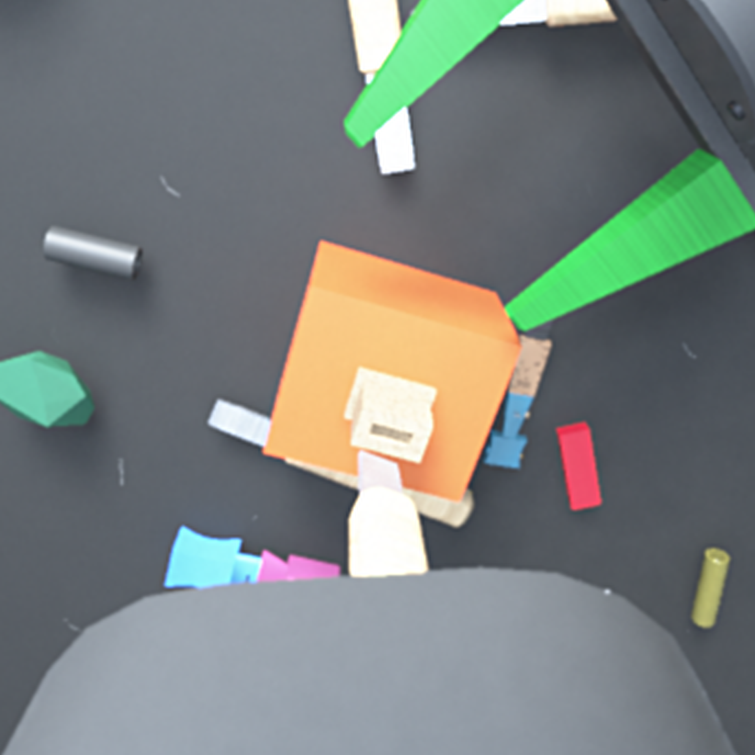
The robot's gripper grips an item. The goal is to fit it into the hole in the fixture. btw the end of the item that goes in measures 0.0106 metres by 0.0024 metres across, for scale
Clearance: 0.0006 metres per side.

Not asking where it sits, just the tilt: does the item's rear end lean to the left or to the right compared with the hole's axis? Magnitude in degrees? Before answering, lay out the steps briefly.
Tip at (377, 459)
50 mm back along its center line: (387, 557)
If it were straight, that would be at (381, 577)
The difference has a component of 7.4 px to the right
At about 4.75 px/mm, that's 7.4 / 4.75 = 1.6 mm
Its rear end leans asin(1.6 / 50) = 2° that way, so its tip points to the left
So: Right, 2°

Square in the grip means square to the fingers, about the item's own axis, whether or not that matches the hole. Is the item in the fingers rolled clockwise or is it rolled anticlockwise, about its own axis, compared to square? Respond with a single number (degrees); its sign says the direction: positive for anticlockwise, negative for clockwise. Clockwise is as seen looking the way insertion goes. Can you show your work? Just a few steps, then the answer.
Across its tip, its midline runs from (359, 452) to (395, 465)
Square in the fingers, that would run from (358, 460) to (397, 457)
So it's rolled about 28° clockwise
So: -28

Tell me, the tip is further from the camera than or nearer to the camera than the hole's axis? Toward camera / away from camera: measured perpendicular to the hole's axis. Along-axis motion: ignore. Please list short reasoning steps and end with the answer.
Tip at (377, 459), hole at (391, 435)
Gap along the axis ≈ 10.2 mm
Pushed straight in, it lands at (377, 441)
Its miss has a component of 5.0 px further from the camera
Scale that way ≈ 3.12 px/mm
Offset = 5.0 / 3.12 = 1.6 mm
So: Further

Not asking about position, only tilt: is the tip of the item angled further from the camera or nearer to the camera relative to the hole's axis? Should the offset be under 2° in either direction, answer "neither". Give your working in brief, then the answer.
If it were straight, the item would be seen about 30° from end-on
It's seen about 24° from end-on
Its rear end leans 30 - 24 = 6° nearer to the camera, so its tip points further from the camera
So: Further

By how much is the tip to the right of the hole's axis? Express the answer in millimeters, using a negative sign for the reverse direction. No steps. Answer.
-4.1
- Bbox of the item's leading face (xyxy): [359, 450, 396, 467]
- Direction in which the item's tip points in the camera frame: [-0.05, -0.29, 0.96]
